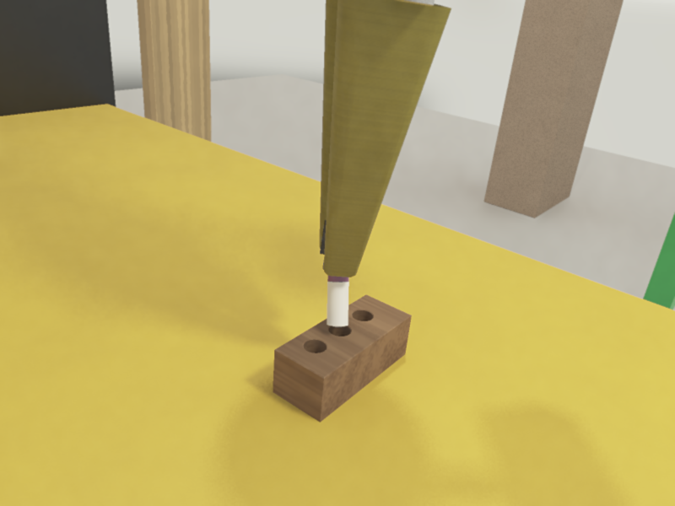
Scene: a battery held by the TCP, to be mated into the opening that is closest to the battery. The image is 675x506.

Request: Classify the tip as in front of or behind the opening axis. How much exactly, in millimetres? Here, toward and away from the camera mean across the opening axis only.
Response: 2.9 mm in front
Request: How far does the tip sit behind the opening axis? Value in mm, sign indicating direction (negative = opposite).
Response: -2.9
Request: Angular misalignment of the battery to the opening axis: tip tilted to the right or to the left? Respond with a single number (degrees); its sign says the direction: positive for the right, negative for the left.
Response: 5
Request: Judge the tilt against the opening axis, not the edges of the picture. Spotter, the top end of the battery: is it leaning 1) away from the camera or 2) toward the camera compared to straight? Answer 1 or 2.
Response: 1
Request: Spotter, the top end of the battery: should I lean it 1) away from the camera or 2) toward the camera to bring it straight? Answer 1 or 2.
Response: 2
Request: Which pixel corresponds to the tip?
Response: [337, 325]
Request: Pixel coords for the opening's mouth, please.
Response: [340, 329]
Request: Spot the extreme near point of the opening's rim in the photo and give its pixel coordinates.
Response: [339, 335]
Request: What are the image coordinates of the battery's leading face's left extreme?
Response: [327, 325]
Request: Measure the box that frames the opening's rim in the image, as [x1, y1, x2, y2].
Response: [328, 323, 351, 336]
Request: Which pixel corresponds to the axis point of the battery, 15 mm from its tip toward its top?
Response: [337, 295]
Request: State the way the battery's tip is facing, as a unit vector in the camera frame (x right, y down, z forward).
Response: [-0.02, 1.00, 0.02]
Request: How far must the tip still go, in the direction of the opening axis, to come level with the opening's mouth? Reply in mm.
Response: 4.4 mm
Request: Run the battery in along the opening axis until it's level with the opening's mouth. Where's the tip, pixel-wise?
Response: [336, 332]
